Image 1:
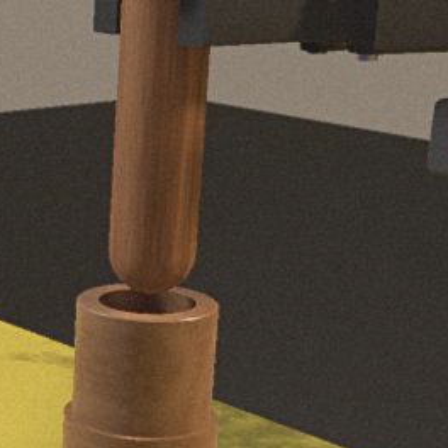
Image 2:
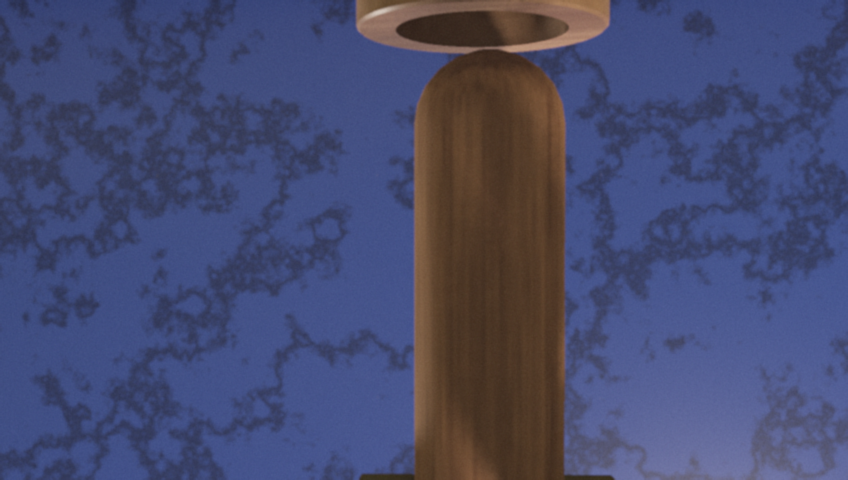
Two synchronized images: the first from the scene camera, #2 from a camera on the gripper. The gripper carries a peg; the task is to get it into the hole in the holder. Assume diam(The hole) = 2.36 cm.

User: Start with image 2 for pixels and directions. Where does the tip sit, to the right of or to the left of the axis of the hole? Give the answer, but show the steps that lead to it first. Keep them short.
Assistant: Tip at (489, 51), hole at (481, 30)
Gap along the axis ≈ 2.8 mm
Pushed straight in, it lands at (489, 31)
Its miss has a component of 7.8 px to the right
Scale that way ≈ 7.33 px/mm
Offset = 7.8 / 7.33 = 1.1 mm
=> Right

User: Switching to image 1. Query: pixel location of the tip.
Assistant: (149, 291)

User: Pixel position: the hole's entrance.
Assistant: (147, 301)

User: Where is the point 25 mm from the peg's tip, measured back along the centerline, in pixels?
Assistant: (156, 189)

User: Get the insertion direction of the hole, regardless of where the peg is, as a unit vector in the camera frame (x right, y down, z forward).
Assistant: [-0.02, 0.94, 0.33]

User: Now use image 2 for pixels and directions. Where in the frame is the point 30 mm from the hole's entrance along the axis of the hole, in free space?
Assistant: (481, 250)

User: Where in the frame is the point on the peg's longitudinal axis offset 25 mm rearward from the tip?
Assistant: (489, 233)

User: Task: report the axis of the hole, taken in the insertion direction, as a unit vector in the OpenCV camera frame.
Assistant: [0.00, -1.00, -0.02]

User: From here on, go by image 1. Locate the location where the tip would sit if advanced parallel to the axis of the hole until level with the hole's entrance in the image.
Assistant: (149, 302)

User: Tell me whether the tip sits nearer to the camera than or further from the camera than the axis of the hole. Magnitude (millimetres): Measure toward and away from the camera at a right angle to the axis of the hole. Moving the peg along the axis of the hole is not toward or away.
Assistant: 1.1 mm nearer

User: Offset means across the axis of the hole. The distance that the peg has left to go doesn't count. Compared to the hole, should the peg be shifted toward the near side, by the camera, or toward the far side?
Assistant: Toward the far side, 1.1 mm.
